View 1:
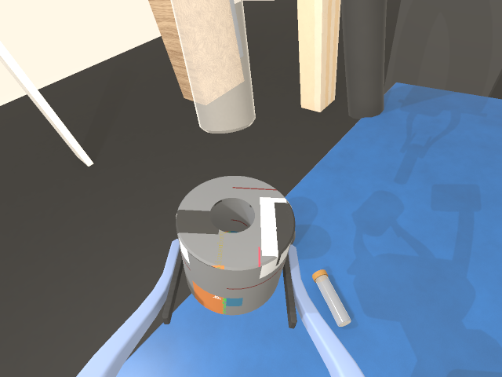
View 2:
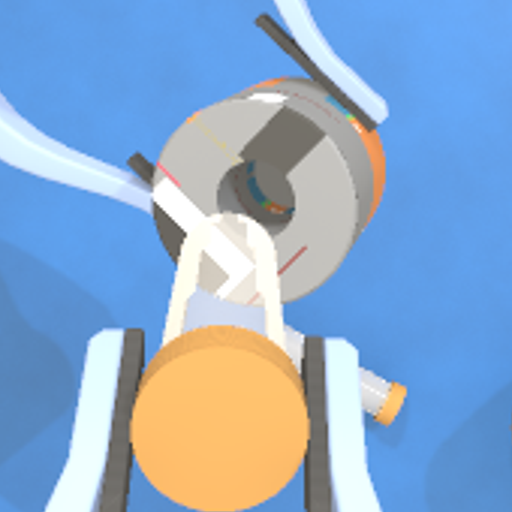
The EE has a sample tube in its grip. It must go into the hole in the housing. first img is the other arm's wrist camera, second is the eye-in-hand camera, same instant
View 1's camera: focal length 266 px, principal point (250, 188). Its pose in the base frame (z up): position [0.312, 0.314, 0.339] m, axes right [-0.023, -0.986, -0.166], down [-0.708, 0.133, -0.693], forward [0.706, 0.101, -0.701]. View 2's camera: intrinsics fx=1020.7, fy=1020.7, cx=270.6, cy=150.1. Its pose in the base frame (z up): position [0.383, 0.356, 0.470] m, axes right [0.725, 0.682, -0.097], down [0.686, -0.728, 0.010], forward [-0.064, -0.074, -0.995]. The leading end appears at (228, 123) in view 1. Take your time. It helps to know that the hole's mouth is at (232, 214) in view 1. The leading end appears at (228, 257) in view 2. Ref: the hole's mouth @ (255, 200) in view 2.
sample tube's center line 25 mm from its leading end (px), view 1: (210, 20)
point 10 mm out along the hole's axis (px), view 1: (233, 195)
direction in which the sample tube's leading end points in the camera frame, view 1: [0.12, 0.84, 0.54]
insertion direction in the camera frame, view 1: [-0.08, 0.70, 0.71]
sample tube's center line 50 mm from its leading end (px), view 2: (222, 380)
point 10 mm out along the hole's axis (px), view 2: (241, 212)
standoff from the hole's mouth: 34.6 mm
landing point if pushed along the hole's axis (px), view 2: (279, 208)
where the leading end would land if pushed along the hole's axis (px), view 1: (226, 204)
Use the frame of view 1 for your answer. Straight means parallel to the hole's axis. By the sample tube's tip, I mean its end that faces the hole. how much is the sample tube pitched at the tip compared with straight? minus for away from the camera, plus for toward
+13°
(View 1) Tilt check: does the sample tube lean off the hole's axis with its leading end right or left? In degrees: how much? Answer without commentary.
right, 11 degrees
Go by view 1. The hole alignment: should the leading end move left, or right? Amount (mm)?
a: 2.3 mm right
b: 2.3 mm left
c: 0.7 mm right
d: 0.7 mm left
a
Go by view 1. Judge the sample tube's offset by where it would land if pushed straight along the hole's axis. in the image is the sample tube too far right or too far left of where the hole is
too far left
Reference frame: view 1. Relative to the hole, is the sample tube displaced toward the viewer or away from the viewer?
Away from the viewer
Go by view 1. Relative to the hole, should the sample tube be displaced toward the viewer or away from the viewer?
Toward the viewer
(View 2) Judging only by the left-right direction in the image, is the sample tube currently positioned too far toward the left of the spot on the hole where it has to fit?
No
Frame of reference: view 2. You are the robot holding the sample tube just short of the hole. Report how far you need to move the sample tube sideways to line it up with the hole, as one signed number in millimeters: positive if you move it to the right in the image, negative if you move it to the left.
-5.0 mm
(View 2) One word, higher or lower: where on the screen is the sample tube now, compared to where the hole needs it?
lower
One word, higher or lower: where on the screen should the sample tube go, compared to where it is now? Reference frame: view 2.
higher
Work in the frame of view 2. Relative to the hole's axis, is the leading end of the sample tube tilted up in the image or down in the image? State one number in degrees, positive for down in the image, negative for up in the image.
0
